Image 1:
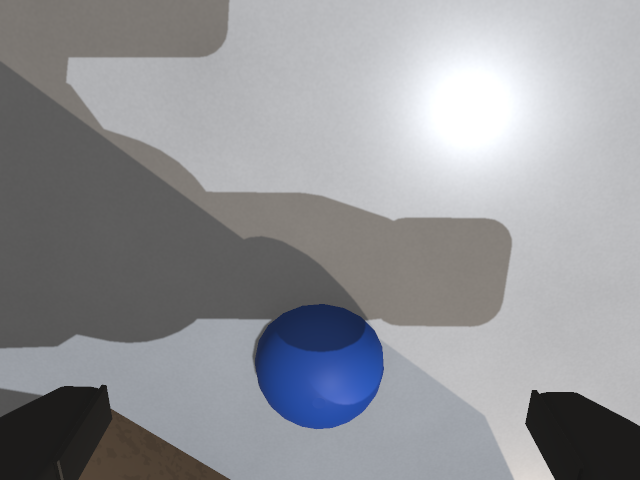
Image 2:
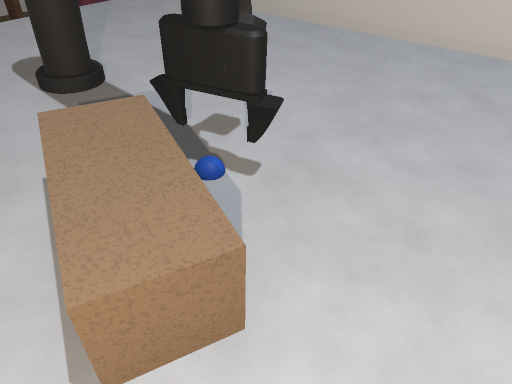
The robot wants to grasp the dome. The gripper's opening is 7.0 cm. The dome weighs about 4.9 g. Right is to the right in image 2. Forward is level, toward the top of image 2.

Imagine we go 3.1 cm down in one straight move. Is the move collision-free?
Yes
